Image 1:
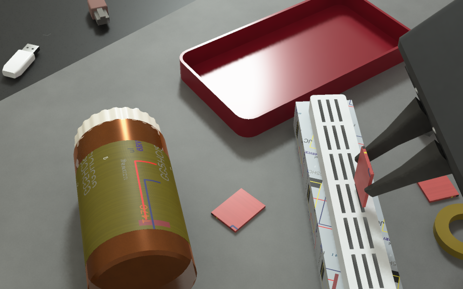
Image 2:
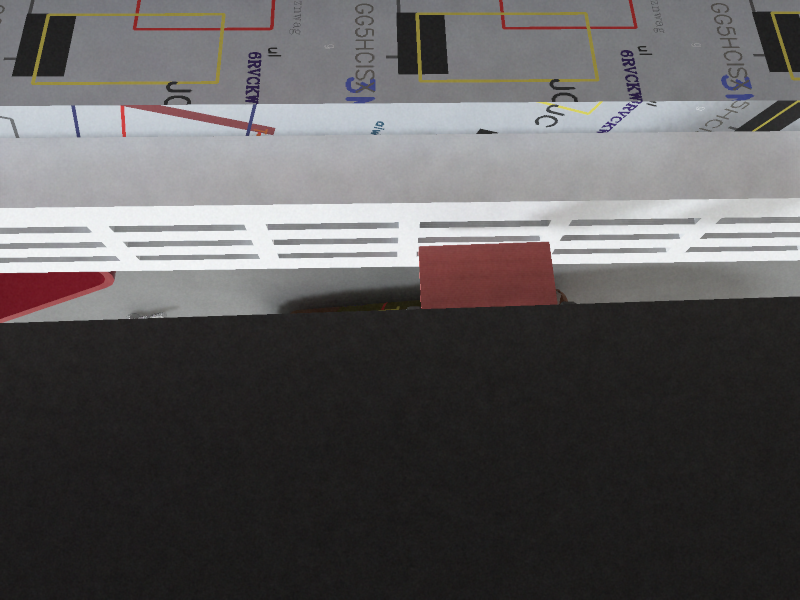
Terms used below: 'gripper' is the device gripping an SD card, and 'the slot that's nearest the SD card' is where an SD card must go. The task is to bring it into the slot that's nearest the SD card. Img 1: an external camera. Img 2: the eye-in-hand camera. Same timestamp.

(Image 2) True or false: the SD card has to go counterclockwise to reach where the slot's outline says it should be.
False.

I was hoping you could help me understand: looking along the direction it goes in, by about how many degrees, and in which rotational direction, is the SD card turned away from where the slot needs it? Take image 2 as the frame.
3° counterclockwise

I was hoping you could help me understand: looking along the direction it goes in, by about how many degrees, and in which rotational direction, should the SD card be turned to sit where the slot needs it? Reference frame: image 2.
3° clockwise

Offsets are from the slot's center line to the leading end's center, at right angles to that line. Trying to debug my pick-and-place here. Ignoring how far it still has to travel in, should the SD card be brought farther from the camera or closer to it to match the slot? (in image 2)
Closer

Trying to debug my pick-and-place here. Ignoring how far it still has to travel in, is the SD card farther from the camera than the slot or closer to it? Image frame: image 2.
Farther

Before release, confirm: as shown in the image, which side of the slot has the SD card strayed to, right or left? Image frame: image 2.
Left
